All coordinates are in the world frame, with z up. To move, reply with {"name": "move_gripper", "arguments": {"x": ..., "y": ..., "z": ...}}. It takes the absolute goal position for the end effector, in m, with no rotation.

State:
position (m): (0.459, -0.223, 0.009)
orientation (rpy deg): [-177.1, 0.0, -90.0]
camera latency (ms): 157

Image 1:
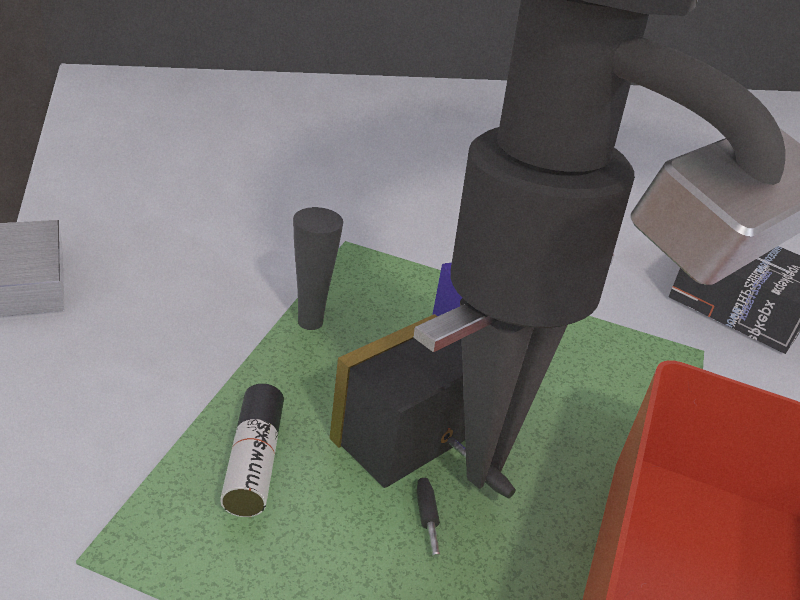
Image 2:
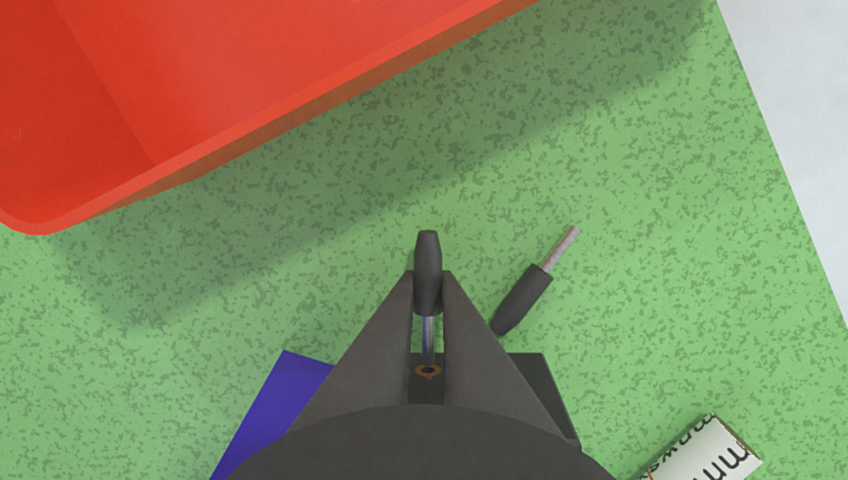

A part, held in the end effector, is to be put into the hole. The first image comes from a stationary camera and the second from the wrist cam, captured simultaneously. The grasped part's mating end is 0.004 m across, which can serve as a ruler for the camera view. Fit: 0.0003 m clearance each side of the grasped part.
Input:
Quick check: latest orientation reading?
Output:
[-177.1, 0.0, -90.0]
